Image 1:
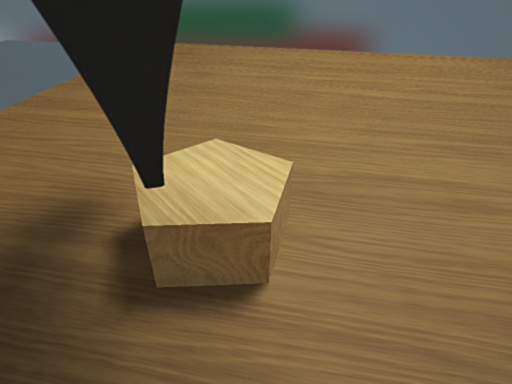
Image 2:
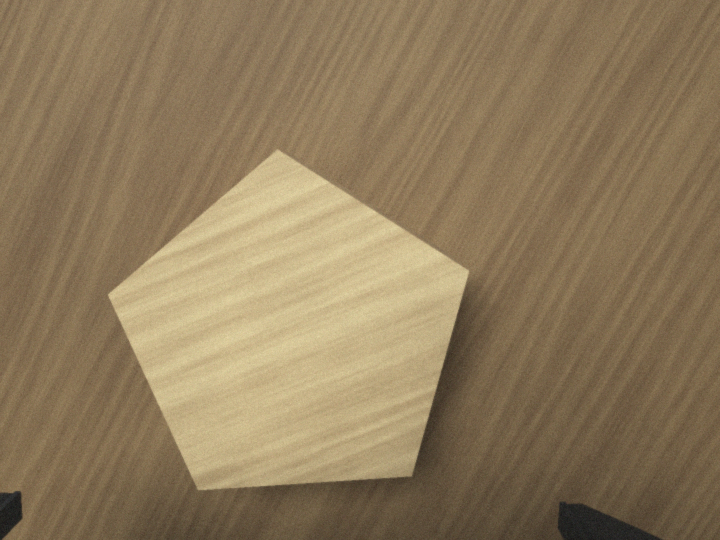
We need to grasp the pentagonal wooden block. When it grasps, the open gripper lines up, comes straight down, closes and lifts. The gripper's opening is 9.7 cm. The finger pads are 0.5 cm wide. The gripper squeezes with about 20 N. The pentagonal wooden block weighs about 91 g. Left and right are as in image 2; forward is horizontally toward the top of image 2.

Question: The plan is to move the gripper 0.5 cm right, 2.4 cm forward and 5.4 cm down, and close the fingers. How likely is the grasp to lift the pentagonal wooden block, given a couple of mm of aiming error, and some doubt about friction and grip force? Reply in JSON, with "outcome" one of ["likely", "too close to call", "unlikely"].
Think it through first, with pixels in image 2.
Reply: Open fingertips: (139, 313) and (517, 322)
Their height above the table: 1.5 cm
Way in: clear.
The fingers overlap it by 2.1 cm from their tips.
Width at the pads: 7.3 cm
Once gripped, the pads press on it about 20° from head-on.
Weight: about 91 g
Center of mass: (299, 322), 0.3 cm horizontally from the middle of where it's gripped
The pads can hold that.
Answer: {"outcome": "likely"}
